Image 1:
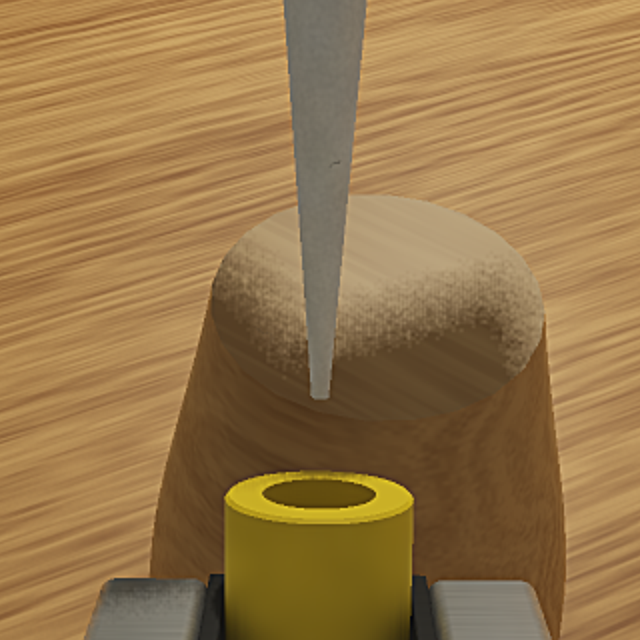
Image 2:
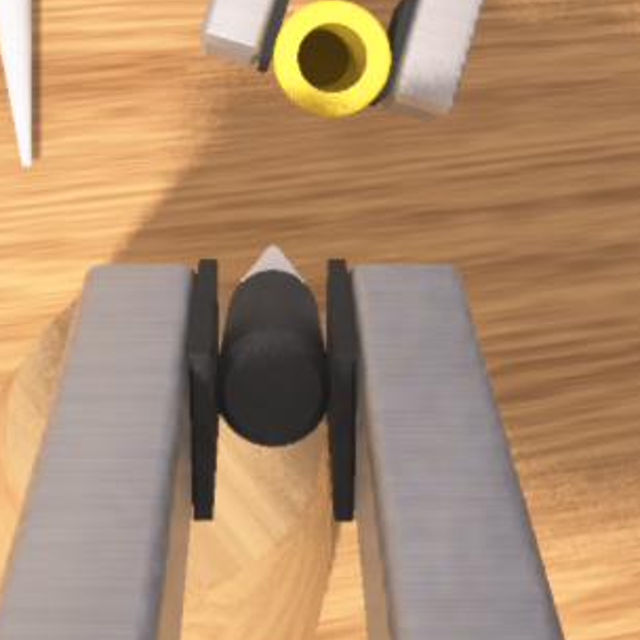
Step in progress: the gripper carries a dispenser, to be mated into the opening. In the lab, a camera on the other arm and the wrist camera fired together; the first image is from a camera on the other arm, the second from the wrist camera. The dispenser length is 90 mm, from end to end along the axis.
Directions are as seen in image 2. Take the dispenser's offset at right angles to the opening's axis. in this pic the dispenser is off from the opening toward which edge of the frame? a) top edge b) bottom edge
b
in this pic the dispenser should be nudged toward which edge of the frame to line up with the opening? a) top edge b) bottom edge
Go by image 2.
a
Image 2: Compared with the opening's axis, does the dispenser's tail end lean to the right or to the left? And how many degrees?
0 degrees
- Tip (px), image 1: (320, 397)
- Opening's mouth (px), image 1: (319, 493)
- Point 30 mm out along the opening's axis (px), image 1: (322, 192)
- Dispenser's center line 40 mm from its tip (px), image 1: (324, 69)
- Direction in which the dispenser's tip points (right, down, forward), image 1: [-0.01, 0.99, 0.16]
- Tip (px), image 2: (272, 252)
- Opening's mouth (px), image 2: (332, 57)
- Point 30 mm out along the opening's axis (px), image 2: (341, 57)
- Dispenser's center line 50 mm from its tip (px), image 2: (272, 310)
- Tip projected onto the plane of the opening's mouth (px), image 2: (272, 249)
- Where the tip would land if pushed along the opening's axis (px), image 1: (319, 424)
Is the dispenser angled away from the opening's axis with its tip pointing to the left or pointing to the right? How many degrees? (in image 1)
0 degrees
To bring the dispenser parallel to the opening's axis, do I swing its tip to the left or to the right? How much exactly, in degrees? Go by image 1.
0 degrees
